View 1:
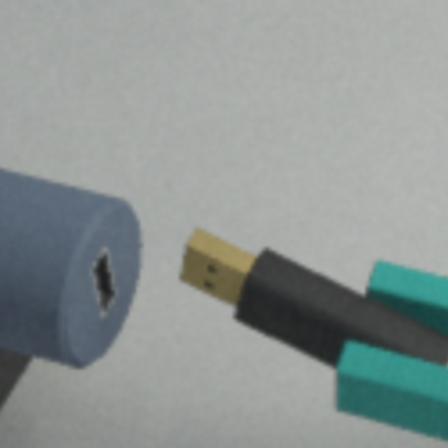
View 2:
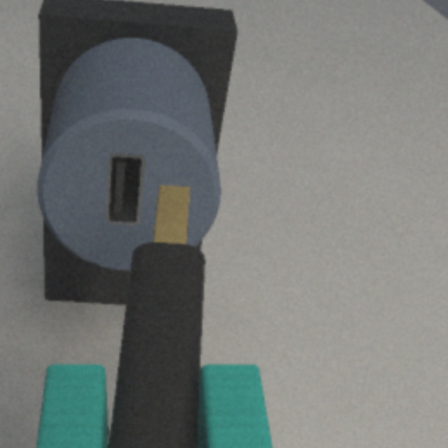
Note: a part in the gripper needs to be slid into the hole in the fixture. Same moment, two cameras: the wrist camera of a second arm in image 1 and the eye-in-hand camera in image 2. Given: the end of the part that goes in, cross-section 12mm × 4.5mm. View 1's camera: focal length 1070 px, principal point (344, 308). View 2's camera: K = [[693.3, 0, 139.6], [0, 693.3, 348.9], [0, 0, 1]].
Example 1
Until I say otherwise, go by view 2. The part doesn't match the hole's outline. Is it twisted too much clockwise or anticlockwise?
anticlockwise
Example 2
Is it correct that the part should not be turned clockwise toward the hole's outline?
No
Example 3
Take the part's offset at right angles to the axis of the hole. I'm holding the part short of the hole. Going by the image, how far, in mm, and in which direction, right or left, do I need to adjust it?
7.8 mm, left
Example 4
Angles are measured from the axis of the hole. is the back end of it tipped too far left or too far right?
left
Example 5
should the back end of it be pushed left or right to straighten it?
right
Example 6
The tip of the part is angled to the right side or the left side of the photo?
It is angled to the right side.
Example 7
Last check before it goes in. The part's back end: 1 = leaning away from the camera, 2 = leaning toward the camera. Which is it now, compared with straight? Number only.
1
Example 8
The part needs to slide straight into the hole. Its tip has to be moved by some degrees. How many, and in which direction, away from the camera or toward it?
13 degrees, away from the camera.
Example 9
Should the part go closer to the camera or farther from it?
Farther
